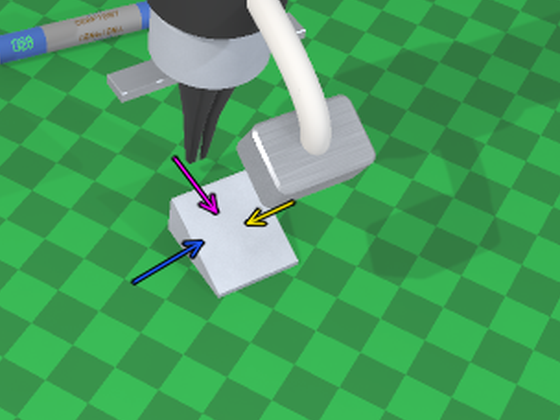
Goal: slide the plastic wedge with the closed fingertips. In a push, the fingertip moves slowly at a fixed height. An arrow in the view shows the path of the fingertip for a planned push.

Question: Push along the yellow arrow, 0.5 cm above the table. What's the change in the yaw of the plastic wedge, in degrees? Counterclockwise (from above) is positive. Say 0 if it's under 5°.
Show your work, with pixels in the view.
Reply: The push goes from (292, 202) to (248, 223).
In the view, it goes mostly left.
The center of mass is at (227, 227). Projected to the push's height, it's at (226, 232).
The push's line passes through the center of mass.
Pushing left, through the center of mass, slides it with almost no turn.
Answer: 0
